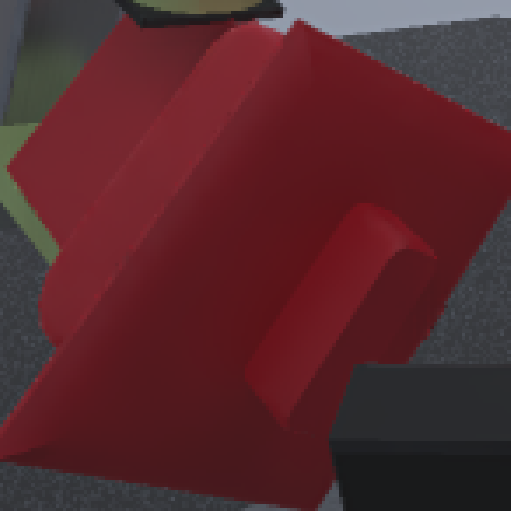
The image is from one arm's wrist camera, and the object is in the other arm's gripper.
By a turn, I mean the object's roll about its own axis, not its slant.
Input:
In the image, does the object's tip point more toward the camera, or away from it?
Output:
toward
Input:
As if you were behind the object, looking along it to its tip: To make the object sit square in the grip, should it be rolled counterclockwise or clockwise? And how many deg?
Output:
clockwise, 29°
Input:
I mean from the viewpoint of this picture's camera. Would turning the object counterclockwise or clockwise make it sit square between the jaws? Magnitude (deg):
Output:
counterclockwise, 29°
